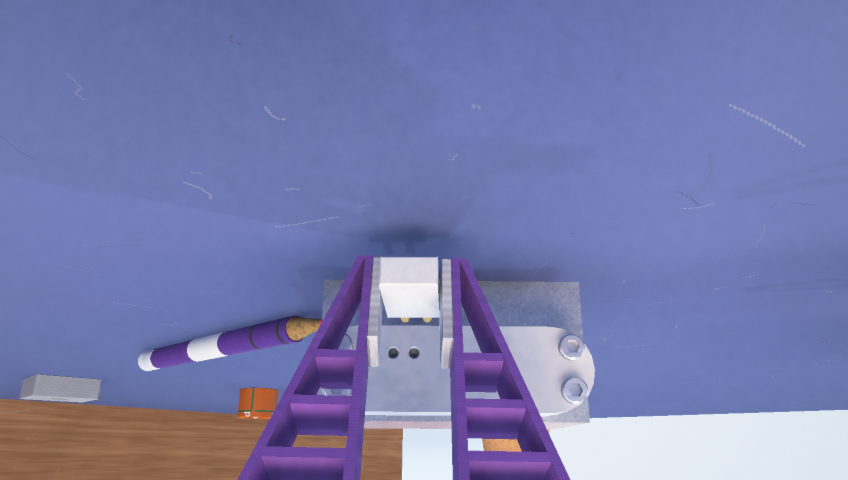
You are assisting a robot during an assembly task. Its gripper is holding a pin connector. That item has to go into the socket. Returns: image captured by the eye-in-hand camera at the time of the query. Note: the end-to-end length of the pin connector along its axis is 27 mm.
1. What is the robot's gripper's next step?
Tilt the pin connector's tail end 3° right and 8° toward the bottom of the picture, pivoting on its tip. Shift the pin connector 3.0 mm left and 6.1 mm toward the bottom of the picture. Then push it straight in.
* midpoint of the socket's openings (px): [403, 352]
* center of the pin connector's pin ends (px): [416, 318]
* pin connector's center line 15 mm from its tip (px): [412, 293]
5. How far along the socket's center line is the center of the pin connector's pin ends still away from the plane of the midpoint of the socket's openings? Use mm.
Hard to tell from nearly end-on: about 3 to 19 mm. A look from the side would settle it.
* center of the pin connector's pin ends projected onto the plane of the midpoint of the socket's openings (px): [416, 328]
